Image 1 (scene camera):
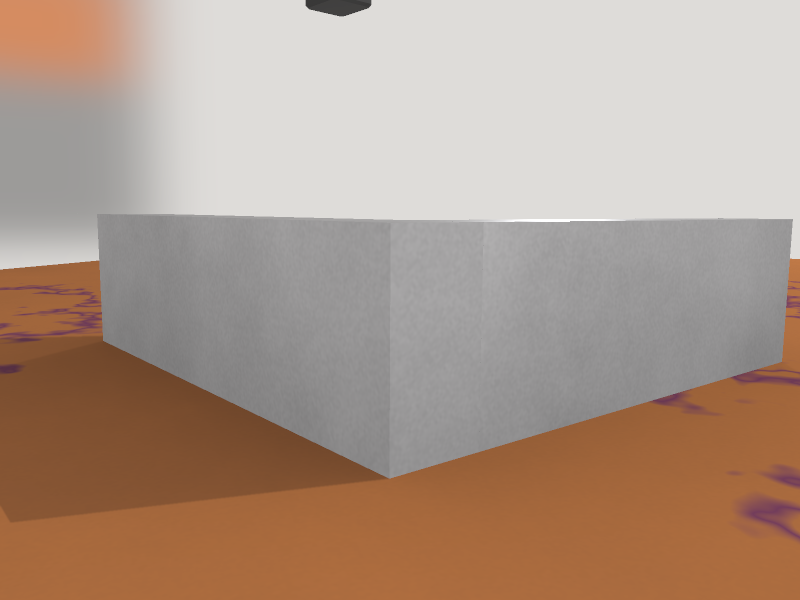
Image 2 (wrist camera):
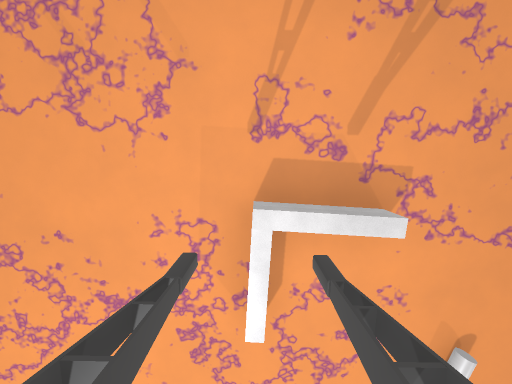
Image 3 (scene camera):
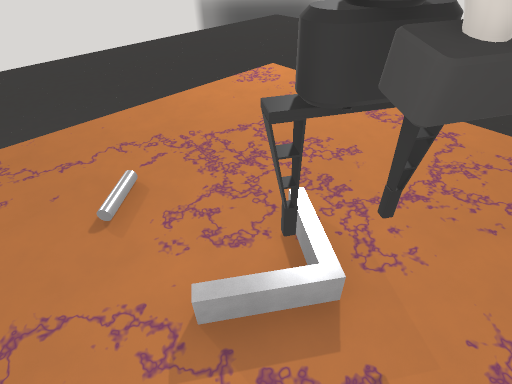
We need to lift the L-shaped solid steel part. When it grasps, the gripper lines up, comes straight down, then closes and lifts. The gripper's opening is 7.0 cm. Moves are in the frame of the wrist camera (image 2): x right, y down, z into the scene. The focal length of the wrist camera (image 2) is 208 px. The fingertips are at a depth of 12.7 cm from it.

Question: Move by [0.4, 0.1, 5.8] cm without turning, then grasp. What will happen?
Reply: It's held firmly, and lifts cleanly.
